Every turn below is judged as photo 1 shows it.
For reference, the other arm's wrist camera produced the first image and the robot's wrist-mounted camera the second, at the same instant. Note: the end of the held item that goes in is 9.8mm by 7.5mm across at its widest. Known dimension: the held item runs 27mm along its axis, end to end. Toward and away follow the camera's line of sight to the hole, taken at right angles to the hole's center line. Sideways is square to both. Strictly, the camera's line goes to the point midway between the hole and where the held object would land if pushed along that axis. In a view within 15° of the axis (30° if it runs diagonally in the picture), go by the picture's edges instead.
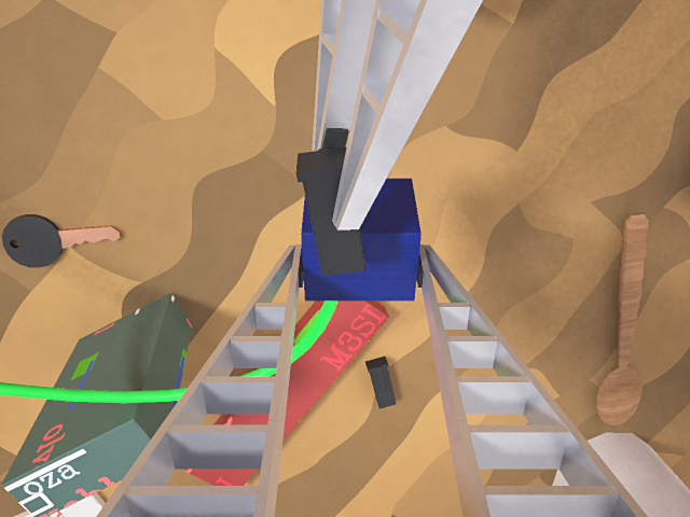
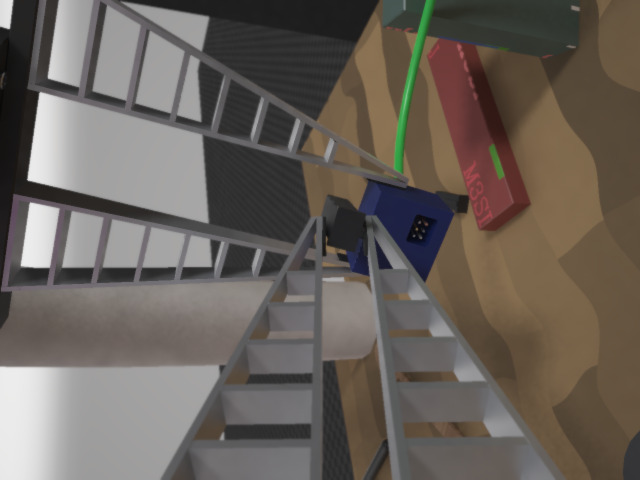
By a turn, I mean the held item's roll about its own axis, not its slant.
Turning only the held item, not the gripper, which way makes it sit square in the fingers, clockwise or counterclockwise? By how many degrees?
counterclockwise, 17.2°
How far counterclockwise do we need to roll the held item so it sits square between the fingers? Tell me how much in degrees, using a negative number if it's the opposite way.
17.2
